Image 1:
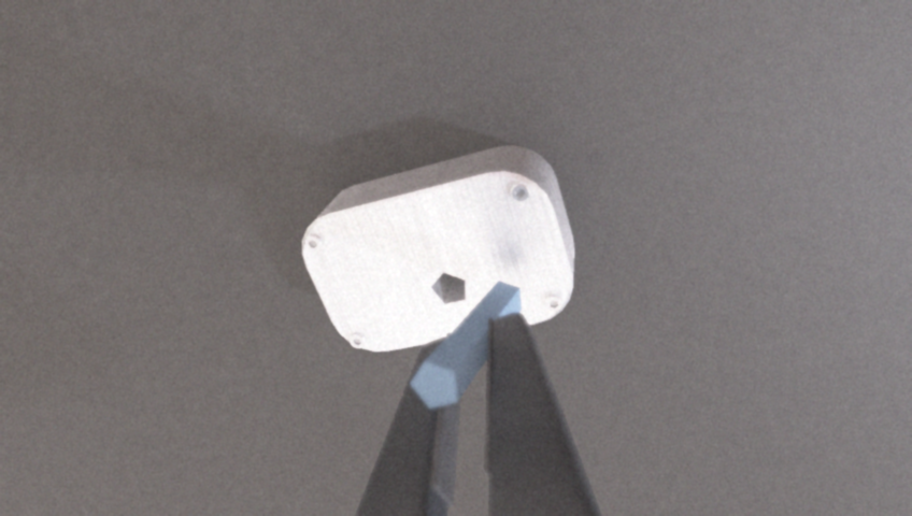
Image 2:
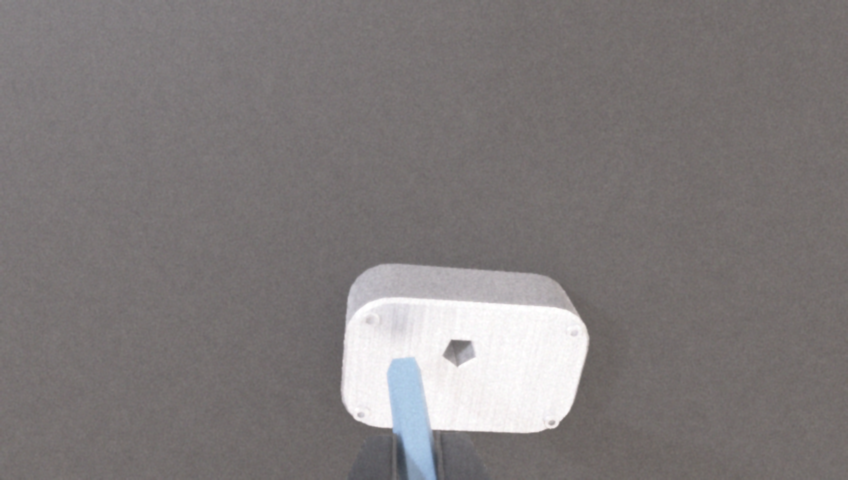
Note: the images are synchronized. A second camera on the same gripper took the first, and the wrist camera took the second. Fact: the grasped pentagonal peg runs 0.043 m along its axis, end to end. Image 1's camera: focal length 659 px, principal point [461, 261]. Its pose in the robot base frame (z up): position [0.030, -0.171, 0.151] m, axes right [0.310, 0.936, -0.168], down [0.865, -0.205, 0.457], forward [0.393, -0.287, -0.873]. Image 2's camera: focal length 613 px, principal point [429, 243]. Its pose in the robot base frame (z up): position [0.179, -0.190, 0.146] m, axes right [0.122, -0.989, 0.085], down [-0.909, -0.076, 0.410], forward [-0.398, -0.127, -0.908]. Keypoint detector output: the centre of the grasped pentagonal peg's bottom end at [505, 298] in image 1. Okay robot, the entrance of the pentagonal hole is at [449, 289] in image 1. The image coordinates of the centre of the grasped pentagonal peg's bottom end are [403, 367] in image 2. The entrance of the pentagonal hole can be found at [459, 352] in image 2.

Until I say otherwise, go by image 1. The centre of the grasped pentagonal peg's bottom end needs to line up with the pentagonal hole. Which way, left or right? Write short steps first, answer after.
Leading end at [505, 298], pentagonal hole at [449, 289]
Gap along the axis ≈ 8.4 mm
Pushed straight in, it lands at [509, 279]
Its miss has a component of 55.1 px right
Scale that way ≈ 4.32 px/mm
Offset = 55.1 / 4.32 = 12.8 mm
Final answer: left
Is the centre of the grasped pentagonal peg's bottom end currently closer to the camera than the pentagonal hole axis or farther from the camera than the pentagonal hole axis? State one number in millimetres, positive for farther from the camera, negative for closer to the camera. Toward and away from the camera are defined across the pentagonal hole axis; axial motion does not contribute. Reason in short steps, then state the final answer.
Image 1: leading end at [505, 298], pentagonal hole at [449, 289]
Image 2: leading end at [403, 367], pentagonal hole at [459, 352]
Let g be the gap along the axis, d the offset away from image 1's camera, and s the offset to the right in image 1
s ≈ 12.7 mm
In image 1 it looks -2.4 mm out along the axis: 0.53 g + 0.85 d - 0.07 s = -2.4
In image 2 it looks 0.4 mm out along the axis: 0.58 g - 0.52 d - 0.63 s = 0.4
Solving: g = 8.3 mm, d = -6.9 mm
Final answer: -6.9
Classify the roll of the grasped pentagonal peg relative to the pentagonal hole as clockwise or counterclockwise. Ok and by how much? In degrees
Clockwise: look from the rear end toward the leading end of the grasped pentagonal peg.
8° counterclockwise
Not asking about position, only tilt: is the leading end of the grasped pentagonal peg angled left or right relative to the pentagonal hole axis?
right
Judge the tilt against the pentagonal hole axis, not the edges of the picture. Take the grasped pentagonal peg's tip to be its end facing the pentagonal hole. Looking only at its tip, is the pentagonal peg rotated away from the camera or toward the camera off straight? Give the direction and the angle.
Away from the camera, 8°
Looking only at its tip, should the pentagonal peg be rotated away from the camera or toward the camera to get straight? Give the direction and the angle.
Toward the camera, 8°
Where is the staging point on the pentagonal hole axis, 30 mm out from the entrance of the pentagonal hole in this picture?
[421, 365]
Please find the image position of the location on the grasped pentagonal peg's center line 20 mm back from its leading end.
[478, 332]
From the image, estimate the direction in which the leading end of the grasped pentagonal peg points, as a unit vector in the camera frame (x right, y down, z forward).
[0.32, -0.27, 0.91]
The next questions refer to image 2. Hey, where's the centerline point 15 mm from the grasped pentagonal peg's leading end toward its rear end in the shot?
[411, 421]
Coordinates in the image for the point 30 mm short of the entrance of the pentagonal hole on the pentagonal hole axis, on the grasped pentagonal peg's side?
[479, 437]
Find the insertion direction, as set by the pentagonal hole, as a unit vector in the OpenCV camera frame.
[-0.09, -0.41, 0.91]
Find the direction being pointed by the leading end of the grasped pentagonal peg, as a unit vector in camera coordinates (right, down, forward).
[-0.15, -0.61, 0.78]
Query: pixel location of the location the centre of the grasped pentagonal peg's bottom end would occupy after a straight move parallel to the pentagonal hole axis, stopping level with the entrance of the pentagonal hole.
[401, 347]
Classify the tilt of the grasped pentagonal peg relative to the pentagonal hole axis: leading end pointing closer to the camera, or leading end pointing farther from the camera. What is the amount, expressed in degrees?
14° closer
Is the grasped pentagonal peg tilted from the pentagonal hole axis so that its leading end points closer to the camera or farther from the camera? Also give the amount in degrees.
14° closer
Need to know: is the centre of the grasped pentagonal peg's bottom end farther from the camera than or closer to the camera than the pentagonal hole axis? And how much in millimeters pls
4.4 mm closer
